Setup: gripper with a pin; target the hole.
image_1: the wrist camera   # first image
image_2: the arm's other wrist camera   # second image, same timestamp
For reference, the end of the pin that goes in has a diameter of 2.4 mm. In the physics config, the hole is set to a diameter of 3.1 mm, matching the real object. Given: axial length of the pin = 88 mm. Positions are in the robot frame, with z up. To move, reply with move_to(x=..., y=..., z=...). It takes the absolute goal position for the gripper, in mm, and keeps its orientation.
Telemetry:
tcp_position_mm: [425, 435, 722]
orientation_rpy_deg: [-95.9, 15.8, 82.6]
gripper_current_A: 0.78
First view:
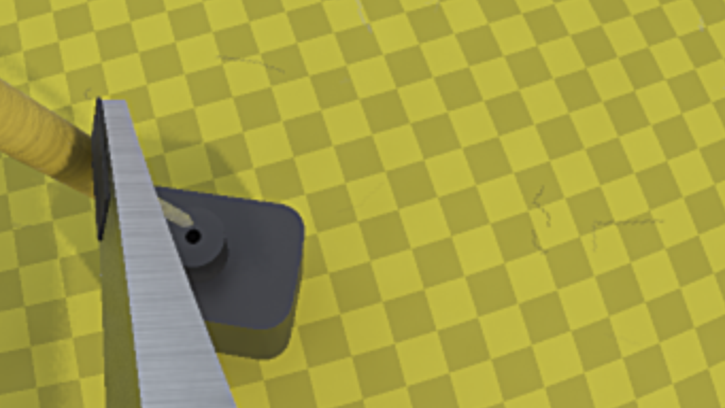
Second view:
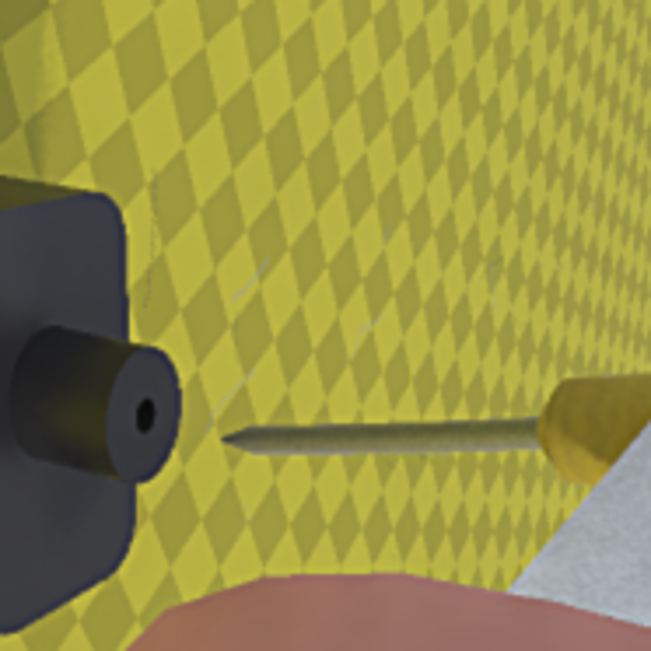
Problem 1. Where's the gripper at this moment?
[425, 435, 722]
